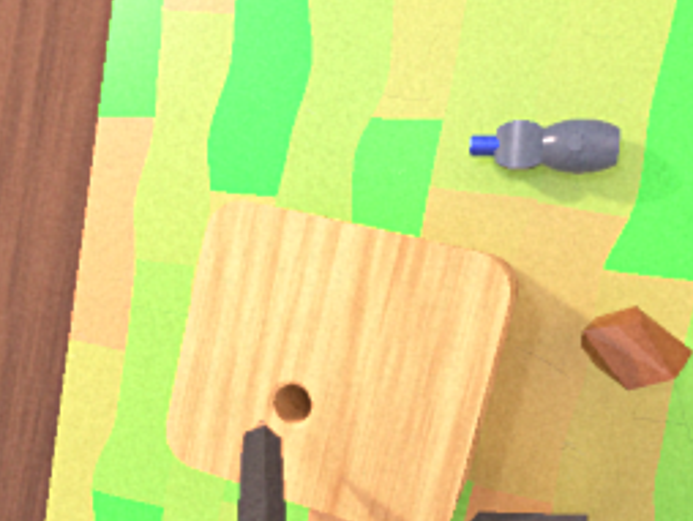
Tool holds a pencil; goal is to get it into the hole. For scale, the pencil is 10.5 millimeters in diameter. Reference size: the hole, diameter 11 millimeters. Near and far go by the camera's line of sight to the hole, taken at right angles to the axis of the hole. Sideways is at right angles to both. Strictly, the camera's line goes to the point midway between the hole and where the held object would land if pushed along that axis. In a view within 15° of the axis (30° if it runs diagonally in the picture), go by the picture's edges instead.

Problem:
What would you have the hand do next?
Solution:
Tilt the pencil's rear end 19 deg toward the top of the picture and 12 deg further from the camera, pivoting on its leading end. Move the pencil 4 mm nearer to the camera. Then guide it straight in.

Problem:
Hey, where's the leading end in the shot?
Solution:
(261, 421)

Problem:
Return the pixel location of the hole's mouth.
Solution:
(291, 404)

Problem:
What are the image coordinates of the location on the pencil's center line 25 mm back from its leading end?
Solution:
(261, 463)

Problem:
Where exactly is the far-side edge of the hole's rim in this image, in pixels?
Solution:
(274, 413)

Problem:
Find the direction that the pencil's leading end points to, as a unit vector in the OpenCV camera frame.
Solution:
[0.00, -0.27, 0.96]

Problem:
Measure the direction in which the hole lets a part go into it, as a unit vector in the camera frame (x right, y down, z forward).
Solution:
[0.34, -0.08, 0.94]

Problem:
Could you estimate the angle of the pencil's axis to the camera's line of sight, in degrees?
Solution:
22 deg

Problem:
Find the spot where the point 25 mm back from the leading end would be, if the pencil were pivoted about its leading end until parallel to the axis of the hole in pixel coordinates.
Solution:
(223, 441)

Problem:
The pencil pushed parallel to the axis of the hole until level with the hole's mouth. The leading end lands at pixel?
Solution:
(279, 412)
